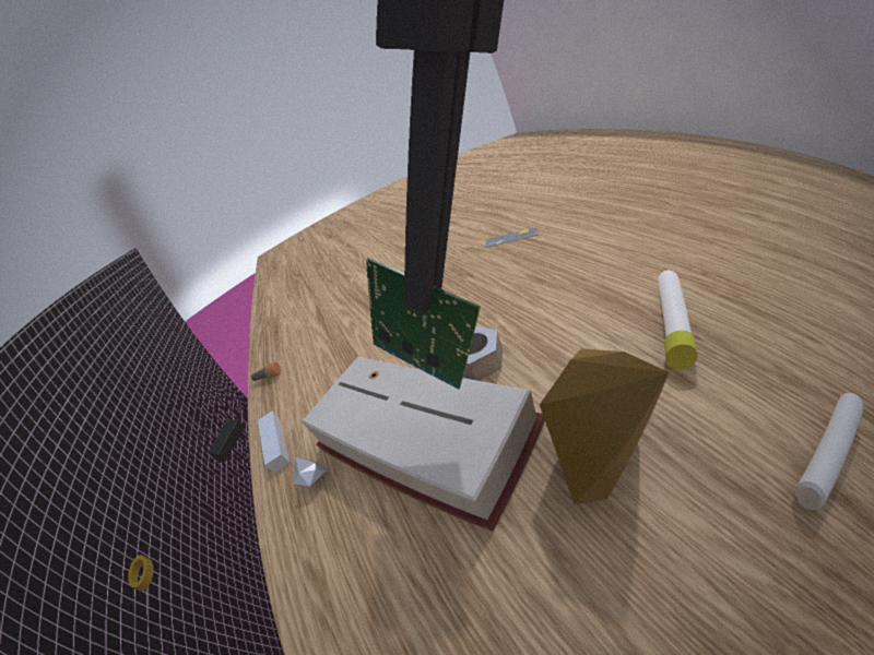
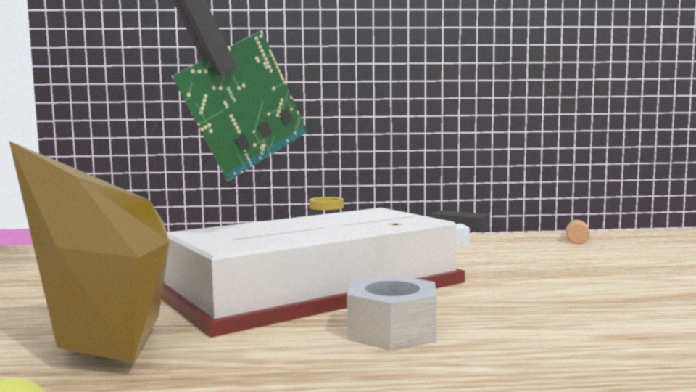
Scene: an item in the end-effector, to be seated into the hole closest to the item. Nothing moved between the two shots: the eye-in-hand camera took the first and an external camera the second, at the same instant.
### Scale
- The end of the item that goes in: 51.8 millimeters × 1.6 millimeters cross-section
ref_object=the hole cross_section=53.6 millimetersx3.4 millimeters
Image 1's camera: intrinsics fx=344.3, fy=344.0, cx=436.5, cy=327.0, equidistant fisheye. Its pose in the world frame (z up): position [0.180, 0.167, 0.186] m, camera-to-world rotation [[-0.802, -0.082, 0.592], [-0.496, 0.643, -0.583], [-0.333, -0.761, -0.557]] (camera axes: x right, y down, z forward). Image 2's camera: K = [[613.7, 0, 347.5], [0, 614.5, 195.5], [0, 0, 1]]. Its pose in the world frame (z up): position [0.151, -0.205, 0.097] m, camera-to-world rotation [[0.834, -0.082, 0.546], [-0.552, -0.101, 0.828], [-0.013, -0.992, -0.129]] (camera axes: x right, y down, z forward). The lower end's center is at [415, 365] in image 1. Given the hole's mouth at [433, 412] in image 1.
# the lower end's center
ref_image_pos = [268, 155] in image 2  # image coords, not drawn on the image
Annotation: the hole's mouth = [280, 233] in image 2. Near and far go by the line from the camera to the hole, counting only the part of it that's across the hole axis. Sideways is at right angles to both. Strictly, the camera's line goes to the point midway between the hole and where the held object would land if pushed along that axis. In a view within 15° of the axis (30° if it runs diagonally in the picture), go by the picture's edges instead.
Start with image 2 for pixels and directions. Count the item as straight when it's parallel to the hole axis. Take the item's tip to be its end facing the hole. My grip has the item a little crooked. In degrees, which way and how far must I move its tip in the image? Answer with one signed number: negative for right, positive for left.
23°
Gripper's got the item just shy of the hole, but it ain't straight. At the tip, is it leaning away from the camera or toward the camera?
Away
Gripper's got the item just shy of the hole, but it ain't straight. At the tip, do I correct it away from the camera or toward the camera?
Toward
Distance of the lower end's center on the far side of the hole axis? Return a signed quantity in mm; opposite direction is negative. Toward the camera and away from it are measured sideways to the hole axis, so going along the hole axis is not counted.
-2
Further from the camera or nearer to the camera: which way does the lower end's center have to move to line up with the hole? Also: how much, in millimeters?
2 mm further
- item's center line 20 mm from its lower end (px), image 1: [416, 341]
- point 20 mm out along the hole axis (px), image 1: [421, 390]
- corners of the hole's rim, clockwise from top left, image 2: [231, 239], [321, 227], [325, 228], [234, 240]
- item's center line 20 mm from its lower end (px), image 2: [252, 121]
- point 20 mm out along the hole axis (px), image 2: [279, 196]
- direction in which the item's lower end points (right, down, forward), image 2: [0.37, 0.84, 0.38]
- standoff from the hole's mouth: 41 mm
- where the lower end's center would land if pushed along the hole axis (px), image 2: [271, 234]
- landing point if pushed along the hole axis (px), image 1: [441, 414]
